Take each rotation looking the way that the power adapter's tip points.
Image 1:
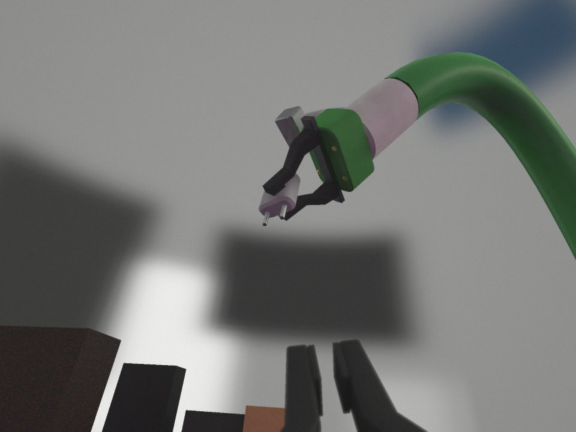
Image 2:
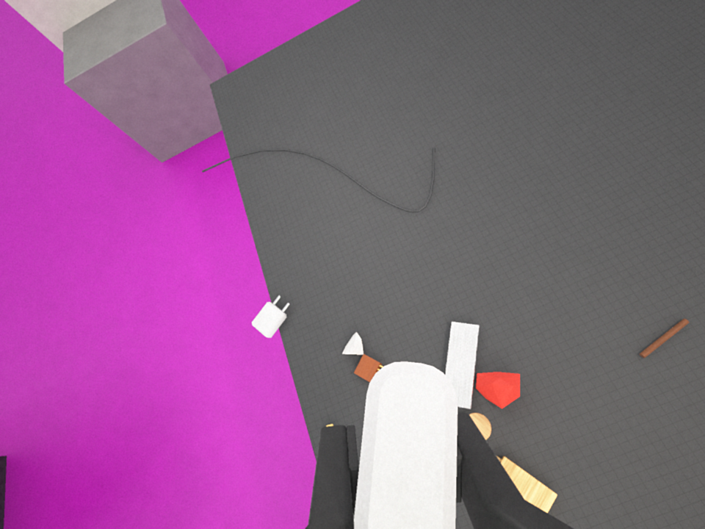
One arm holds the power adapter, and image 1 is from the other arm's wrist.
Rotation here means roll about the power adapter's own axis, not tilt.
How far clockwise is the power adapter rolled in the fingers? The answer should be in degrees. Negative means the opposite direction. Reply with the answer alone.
12
